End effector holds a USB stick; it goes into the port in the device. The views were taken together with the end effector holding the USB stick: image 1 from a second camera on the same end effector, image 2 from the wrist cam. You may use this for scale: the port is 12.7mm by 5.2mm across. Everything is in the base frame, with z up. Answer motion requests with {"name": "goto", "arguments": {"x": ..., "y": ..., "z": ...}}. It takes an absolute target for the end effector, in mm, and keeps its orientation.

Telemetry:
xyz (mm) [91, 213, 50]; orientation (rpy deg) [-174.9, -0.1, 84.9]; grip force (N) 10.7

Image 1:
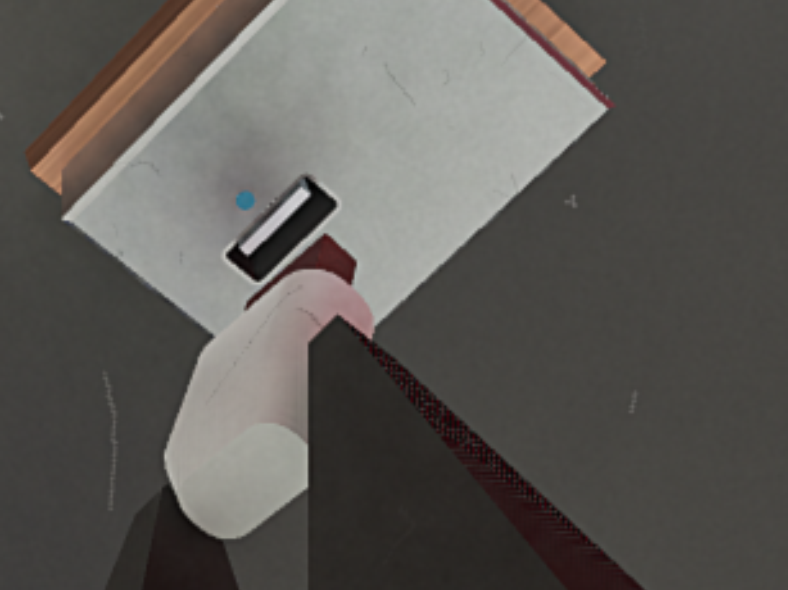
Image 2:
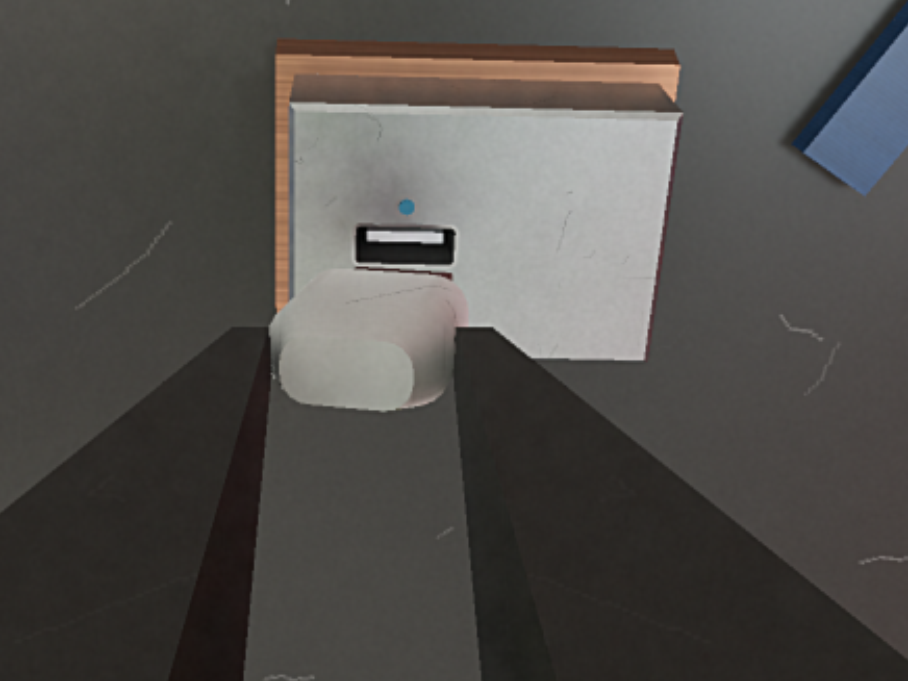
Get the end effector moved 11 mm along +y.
{"name": "goto", "arguments": {"x": 91, "y": 224, "z": 50}}
